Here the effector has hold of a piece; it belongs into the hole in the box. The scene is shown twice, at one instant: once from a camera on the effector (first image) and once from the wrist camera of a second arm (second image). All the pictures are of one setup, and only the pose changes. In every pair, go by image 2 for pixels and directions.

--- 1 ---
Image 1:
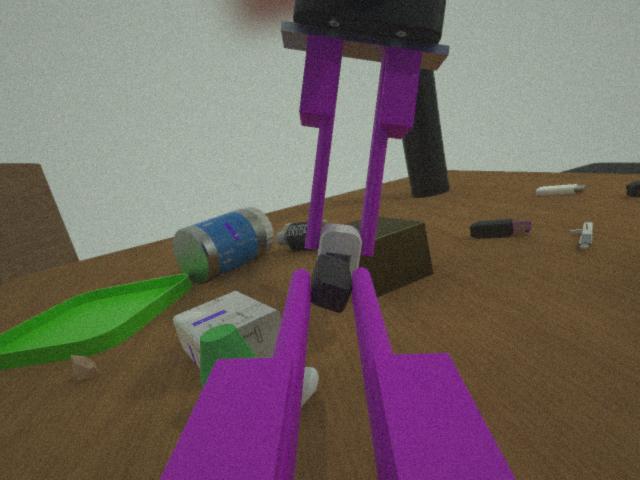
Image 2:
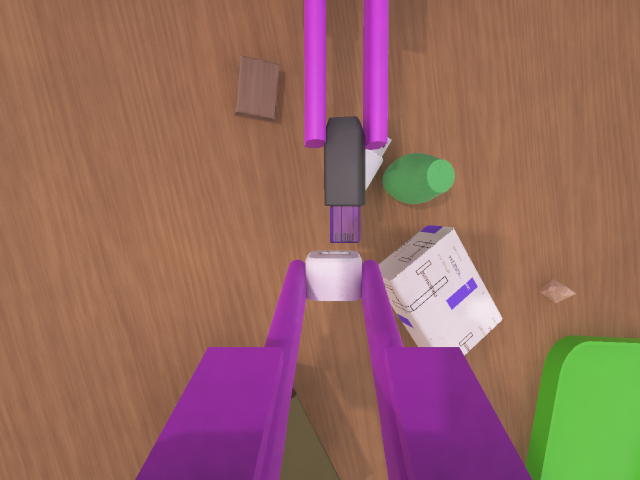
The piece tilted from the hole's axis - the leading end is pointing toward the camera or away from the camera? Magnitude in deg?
0 degrees
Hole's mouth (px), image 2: (334, 253)

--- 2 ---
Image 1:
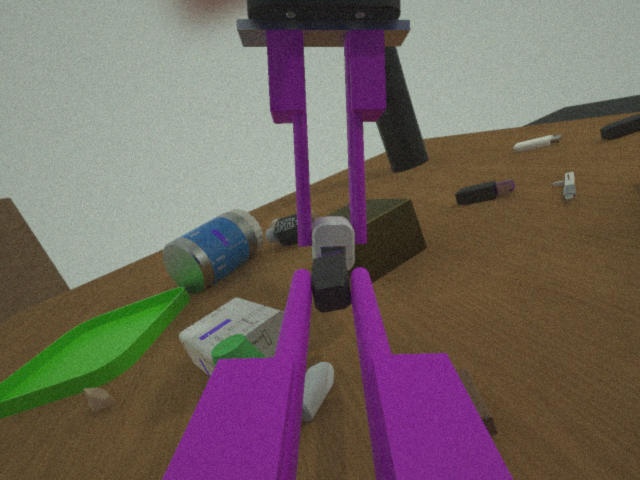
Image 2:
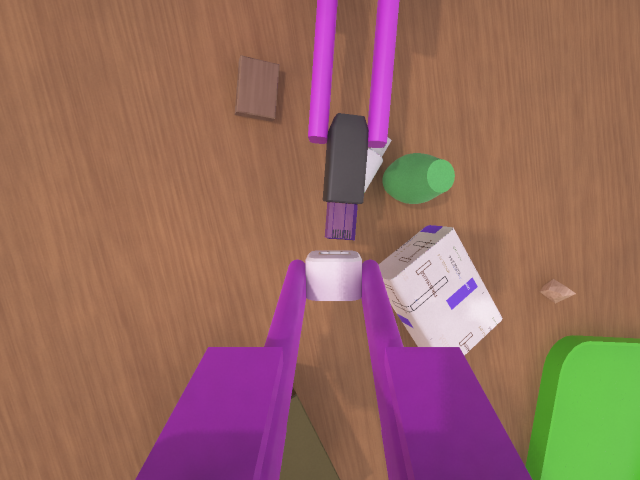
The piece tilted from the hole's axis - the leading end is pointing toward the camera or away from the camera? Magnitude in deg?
1 degree toward
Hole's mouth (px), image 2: (334, 253)

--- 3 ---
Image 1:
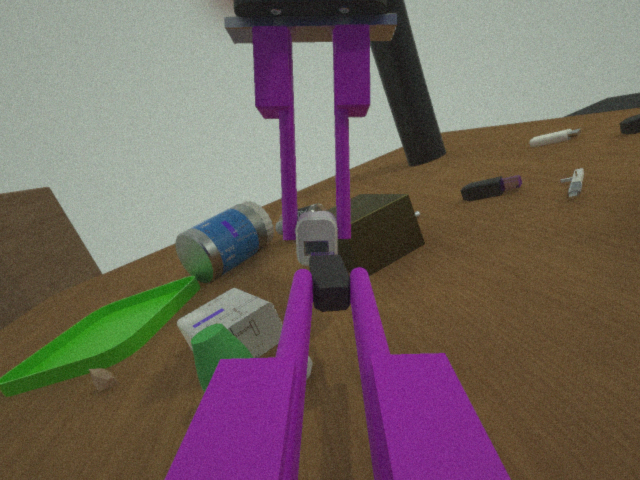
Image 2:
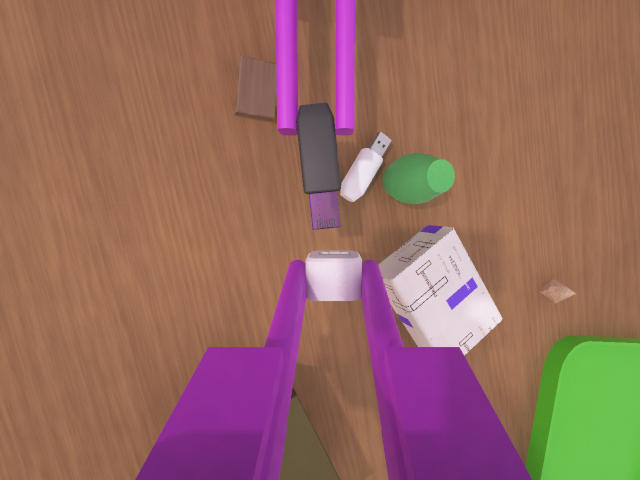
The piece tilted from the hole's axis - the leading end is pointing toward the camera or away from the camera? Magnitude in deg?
0 degrees
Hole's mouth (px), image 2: (334, 253)

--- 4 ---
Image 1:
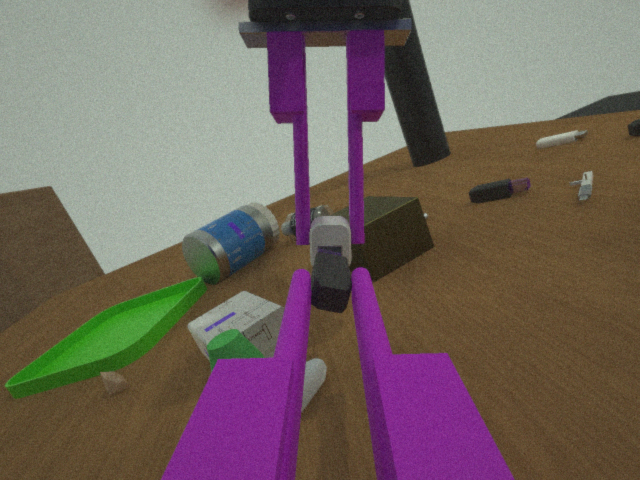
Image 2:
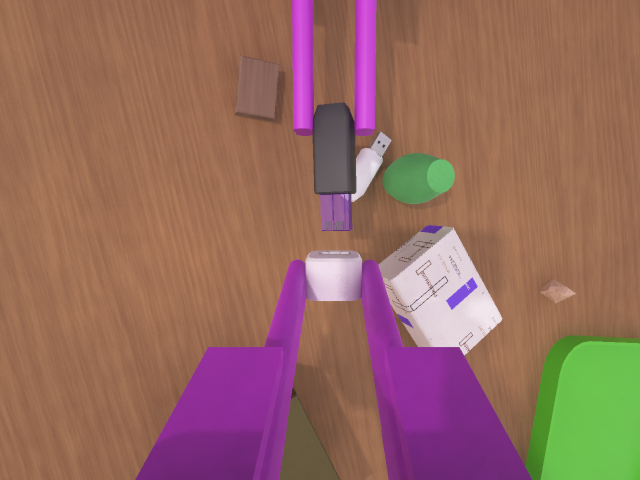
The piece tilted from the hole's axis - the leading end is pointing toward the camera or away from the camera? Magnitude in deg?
1 degree toward
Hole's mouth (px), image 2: (334, 253)

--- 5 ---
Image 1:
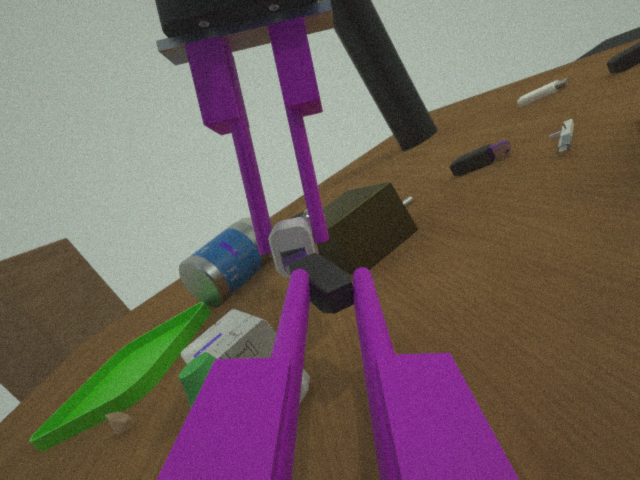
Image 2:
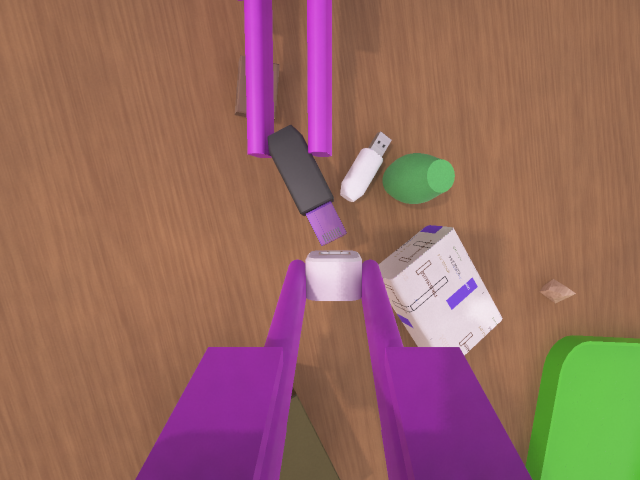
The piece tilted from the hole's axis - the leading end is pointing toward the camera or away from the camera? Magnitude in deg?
7 degrees toward
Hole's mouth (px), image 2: (334, 253)
